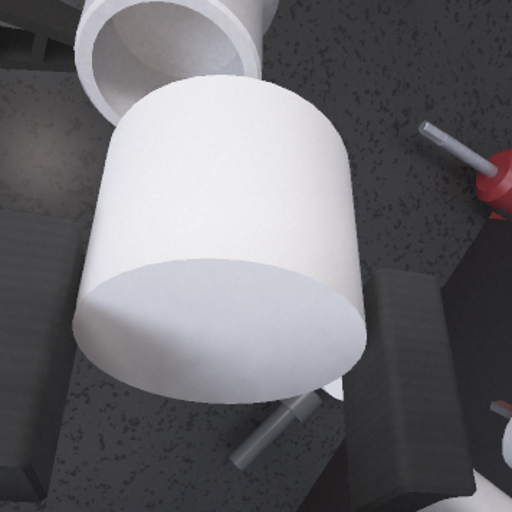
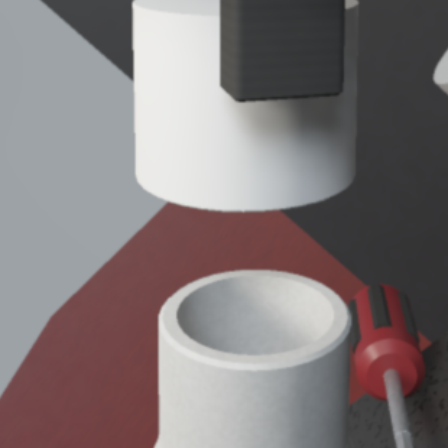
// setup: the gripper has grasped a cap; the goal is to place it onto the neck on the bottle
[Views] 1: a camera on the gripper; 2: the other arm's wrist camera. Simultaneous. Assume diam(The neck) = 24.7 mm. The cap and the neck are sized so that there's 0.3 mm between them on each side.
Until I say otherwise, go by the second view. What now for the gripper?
Shift the cap 1 mm right and 9 mm closer to the camera. Then slide it straight on.
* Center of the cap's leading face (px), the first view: (230, 182)
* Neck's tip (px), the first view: (170, 79)
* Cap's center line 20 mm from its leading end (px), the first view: (223, 318)
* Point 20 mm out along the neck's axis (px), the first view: (154, 189)
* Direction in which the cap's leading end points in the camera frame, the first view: [0.00, -0.87, 0.49]
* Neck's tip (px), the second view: (255, 311)
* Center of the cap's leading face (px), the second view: (246, 171)
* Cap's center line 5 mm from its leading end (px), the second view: (246, 135)
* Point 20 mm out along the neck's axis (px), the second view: (256, 161)
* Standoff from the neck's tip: 16 mm
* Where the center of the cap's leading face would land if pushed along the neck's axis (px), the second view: (245, 279)
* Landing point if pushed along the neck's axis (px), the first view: (234, 101)
